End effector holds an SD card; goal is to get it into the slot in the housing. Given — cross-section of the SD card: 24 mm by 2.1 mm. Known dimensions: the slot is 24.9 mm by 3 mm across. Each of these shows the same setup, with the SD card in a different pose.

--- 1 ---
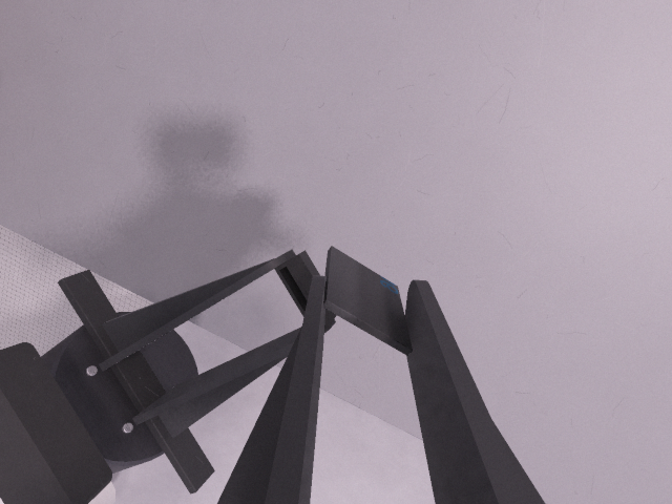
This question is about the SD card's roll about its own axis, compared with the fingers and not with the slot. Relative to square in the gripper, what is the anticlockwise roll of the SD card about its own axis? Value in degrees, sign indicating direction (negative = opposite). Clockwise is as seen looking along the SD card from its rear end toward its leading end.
-31

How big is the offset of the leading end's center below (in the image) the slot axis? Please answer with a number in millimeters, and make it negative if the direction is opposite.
-14.6

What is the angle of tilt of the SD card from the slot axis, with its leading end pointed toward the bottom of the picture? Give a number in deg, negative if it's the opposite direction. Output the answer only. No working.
-14

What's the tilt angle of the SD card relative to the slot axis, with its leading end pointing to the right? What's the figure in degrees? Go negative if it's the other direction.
-9
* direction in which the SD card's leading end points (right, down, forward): [0.03, -0.39, 0.92]
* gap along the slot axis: 14.8 mm

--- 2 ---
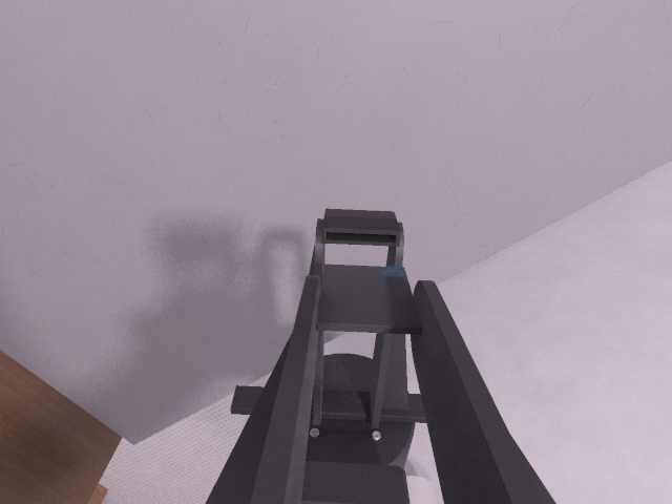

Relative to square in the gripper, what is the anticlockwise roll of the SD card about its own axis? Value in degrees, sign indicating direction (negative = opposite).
0

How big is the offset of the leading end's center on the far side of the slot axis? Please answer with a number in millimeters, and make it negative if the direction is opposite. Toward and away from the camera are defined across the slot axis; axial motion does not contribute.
0.0

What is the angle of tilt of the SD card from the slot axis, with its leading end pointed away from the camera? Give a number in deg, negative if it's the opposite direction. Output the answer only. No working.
0

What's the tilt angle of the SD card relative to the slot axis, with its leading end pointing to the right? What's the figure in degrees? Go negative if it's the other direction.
0
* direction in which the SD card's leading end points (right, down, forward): [0.03, -0.39, 0.92]
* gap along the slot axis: 25.7 mm

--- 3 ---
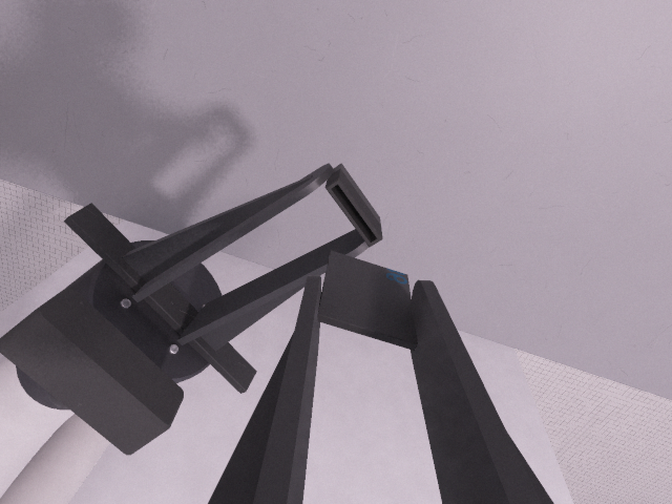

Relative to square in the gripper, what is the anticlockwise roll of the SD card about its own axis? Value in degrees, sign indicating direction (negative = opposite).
-15

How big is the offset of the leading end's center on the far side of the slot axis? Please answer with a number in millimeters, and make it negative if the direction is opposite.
+5.5

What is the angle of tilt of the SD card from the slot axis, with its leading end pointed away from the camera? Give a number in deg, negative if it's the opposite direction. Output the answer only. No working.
-2

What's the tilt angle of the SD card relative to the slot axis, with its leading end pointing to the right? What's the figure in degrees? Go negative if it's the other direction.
+2
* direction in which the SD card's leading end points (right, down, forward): [0.08, -0.46, 0.89]
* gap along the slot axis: 29.2 mm
